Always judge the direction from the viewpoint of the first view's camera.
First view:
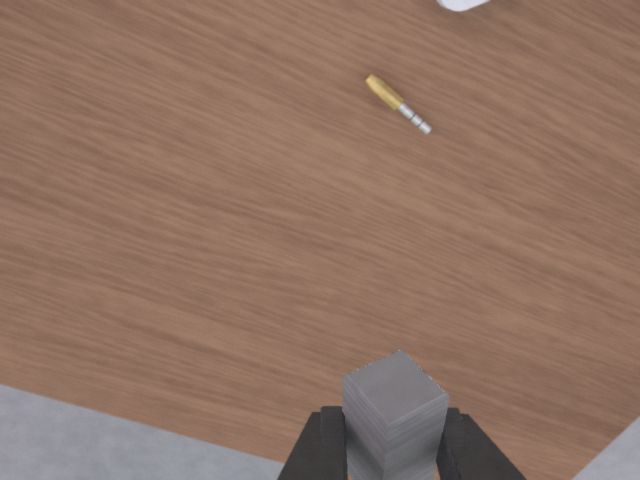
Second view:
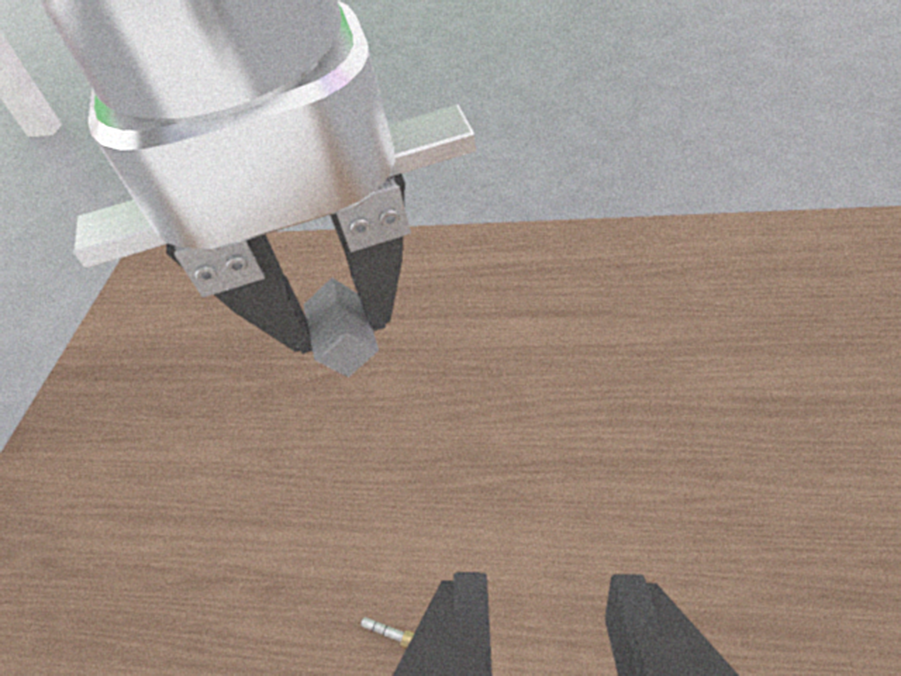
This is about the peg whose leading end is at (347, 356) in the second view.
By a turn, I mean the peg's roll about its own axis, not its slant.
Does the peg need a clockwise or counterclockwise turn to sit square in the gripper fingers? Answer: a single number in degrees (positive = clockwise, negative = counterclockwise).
31
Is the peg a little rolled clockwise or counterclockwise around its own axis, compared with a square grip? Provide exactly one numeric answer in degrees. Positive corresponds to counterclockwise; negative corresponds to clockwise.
31
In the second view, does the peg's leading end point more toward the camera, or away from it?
toward
